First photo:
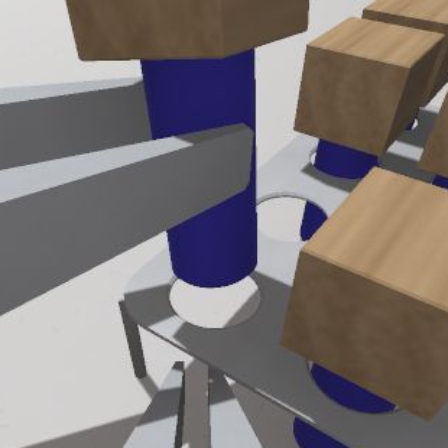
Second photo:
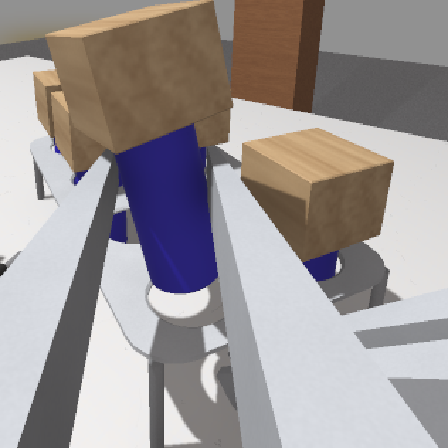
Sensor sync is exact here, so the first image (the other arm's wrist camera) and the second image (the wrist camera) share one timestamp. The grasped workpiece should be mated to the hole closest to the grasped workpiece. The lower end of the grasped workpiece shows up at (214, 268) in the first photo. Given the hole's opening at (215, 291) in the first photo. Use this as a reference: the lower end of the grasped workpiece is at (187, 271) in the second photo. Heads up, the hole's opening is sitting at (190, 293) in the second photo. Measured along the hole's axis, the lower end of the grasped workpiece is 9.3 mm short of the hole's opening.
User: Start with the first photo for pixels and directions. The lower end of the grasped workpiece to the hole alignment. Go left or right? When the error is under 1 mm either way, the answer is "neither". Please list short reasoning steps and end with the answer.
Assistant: Tip at (214, 268), hole at (215, 291)
Gap along the axis ≈ 9.3 mm
Pushed straight in, it lands at (214, 289)
Its miss has a component of 0.8 px left
Scale that way ≈ 2.97 px/mm
Offset = 0.8 / 2.97 = 0.3 mm
=> neither
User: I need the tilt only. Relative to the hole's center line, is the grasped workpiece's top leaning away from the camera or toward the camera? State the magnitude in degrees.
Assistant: away, 12 deg
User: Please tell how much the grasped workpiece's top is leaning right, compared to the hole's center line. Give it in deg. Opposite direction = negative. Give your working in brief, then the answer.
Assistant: Tip at (214, 268)
50 mm back along its center line: (200, 90)
If it were straight, that would be at (218, 103)
The difference has a component of 19.3 px left
At about 4.21 px/mm, that's 19.3 / 4.21 = 4.6 mm
Its top leans asin(4.6 / 50) = 5° that way, so its tip points right
=> -5
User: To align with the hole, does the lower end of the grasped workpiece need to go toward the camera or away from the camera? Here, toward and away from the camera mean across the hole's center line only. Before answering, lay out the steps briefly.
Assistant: The first photo: tip at (214, 268), hole at (215, 291)
The second photo: tip at (187, 271), hole at (190, 293)
Let g be the gap along the axis, d the offset away from the first photo's camera, and s the offset to the right in the first photo
s ≈ -0.3 mm
In the first photo it looks 7.4 mm out along the axis: 0.71 g + 0.7 d = 7.4
In the second photo it looks -1.1 mm across the axis (right is positive): -0.89 d + 0.45 s = -1.1
Solving: g = 9.4 mm, d = 1.1 mm
=> toward
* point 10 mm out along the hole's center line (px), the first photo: (215, 269)
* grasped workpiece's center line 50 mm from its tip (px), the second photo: (155, 144)
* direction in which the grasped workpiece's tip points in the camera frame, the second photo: [0.22, 0.92, 0.33]
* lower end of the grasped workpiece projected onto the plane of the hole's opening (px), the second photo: (187, 292)
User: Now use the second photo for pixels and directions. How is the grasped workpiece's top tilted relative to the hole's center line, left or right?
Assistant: left
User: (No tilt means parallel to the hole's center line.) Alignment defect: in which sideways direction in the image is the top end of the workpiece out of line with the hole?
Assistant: Left
